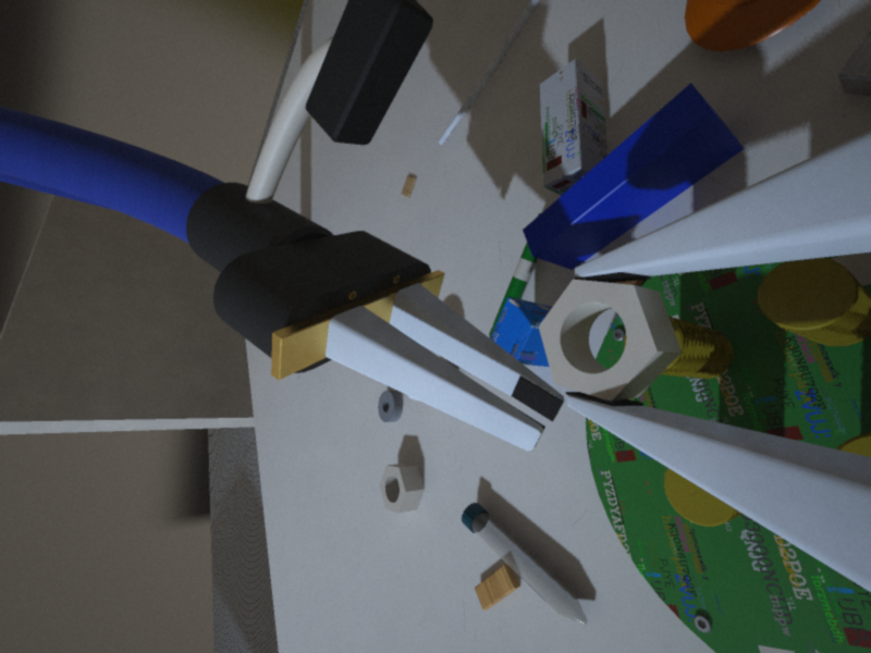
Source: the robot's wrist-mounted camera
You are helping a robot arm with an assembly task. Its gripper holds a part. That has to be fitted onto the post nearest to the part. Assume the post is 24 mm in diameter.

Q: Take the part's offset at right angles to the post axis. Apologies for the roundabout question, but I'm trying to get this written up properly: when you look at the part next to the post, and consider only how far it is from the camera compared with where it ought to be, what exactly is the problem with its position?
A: It's too far from the camera
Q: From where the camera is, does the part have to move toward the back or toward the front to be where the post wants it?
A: front
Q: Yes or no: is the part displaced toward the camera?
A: No
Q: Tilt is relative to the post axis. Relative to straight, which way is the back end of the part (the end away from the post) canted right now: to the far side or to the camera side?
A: Camera side
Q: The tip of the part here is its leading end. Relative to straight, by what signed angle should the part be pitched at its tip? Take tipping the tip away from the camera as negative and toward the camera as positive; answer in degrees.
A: +3°
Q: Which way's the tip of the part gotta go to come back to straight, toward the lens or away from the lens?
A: Toward
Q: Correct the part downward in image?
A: No
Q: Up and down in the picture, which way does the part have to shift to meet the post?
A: Up
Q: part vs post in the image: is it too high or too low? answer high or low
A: low
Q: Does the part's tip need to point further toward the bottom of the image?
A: Yes
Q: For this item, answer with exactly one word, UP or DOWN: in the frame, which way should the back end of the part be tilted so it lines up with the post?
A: UP
